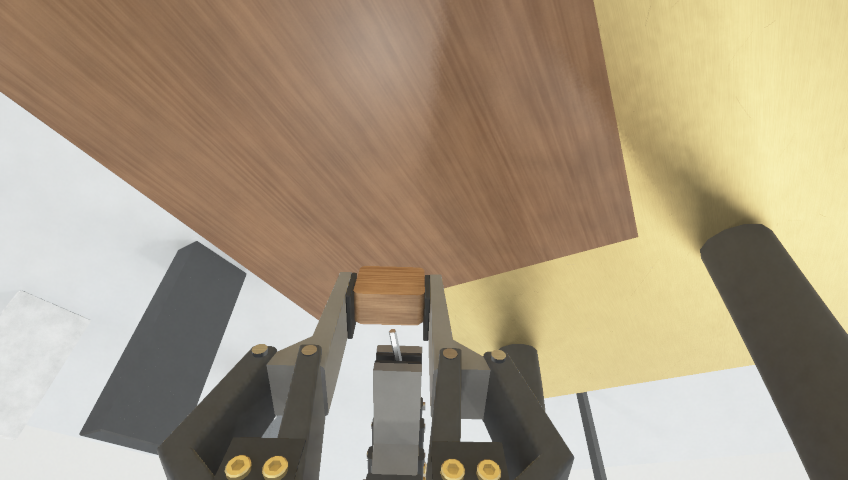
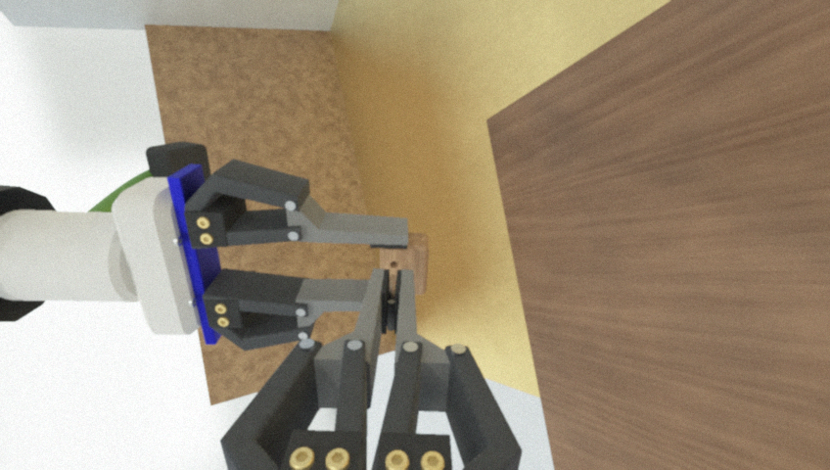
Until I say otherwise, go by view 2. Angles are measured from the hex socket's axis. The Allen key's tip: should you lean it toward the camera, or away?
toward
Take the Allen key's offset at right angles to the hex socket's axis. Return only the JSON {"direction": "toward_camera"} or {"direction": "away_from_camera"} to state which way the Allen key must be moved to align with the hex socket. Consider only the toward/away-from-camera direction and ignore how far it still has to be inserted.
{"direction": "toward_camera"}
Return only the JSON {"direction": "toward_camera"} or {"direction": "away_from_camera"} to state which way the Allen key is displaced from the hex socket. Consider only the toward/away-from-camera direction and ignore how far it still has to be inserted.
{"direction": "away_from_camera"}
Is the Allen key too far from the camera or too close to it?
Too far from the camera, by 2.9 mm.
